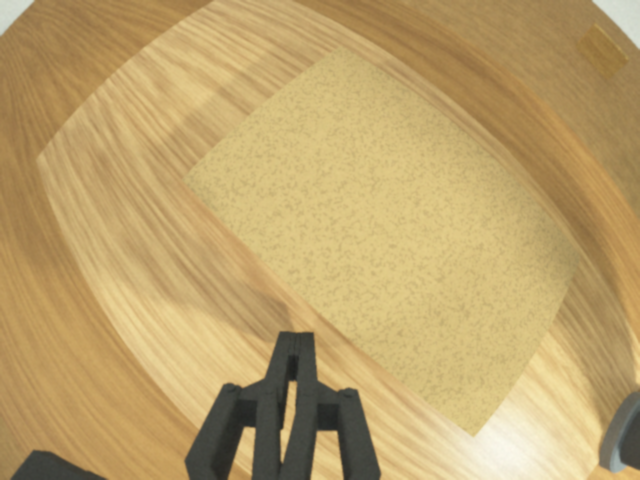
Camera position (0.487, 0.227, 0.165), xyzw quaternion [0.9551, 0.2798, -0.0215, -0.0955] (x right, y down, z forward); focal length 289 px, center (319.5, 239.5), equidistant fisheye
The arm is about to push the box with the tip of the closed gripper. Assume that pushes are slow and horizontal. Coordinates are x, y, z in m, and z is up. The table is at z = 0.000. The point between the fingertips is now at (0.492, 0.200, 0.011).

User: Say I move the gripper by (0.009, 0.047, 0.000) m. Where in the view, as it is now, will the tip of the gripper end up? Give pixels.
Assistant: (358, 279)

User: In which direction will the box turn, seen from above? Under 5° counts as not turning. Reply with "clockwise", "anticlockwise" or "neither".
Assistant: neither

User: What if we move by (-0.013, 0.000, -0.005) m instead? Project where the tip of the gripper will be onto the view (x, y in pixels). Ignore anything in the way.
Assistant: (277, 330)

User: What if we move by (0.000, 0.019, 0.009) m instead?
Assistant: (315, 317)
